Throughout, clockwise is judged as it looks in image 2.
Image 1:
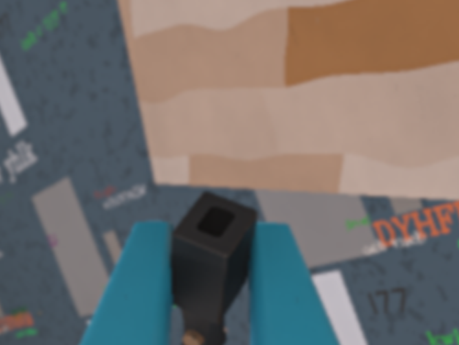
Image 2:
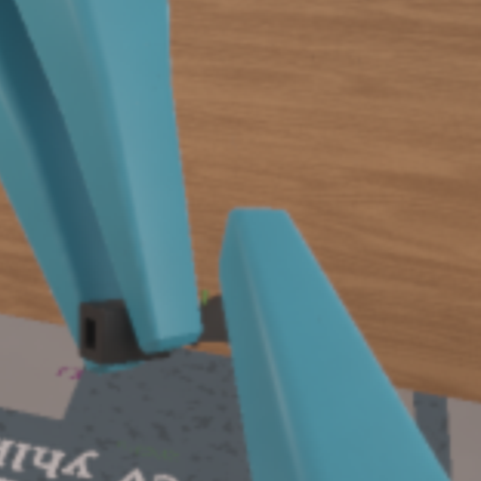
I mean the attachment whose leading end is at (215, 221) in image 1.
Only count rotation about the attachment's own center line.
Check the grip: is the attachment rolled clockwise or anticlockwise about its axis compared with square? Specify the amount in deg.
clockwise, 26 degrees
